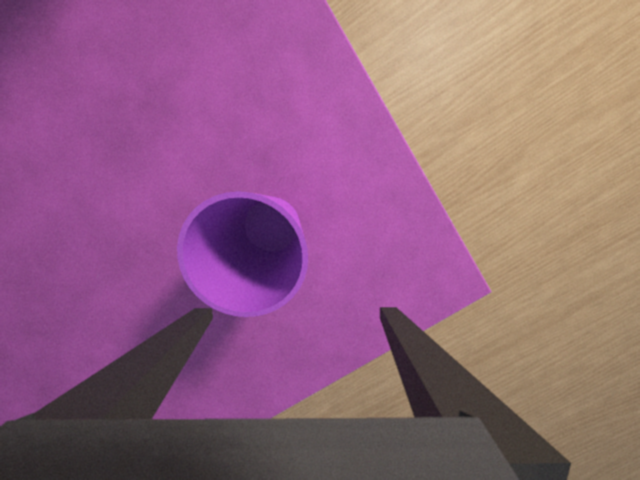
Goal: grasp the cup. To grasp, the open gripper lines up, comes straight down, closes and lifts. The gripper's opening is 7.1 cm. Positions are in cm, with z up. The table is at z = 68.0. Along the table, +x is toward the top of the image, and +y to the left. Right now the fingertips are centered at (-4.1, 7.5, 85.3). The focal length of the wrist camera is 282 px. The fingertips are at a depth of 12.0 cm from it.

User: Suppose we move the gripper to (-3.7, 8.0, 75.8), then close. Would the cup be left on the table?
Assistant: No.
